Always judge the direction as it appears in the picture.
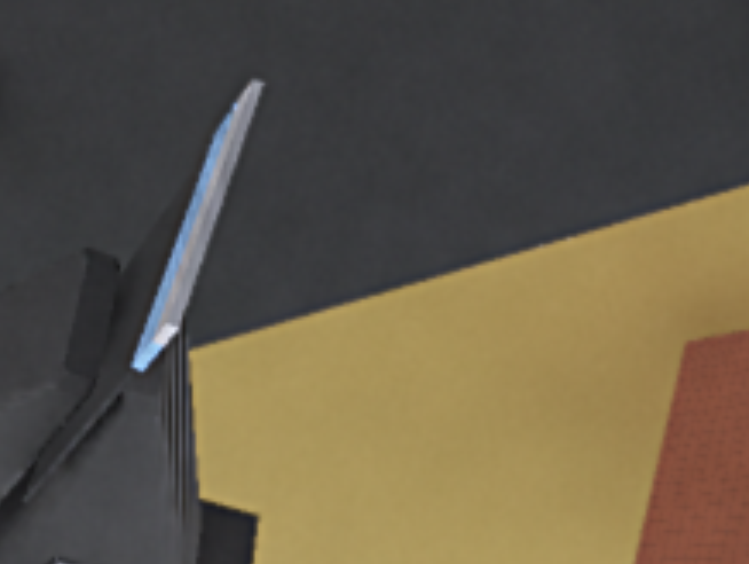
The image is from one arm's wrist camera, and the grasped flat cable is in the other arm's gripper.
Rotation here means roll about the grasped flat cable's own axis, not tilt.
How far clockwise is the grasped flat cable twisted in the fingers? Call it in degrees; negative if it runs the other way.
9
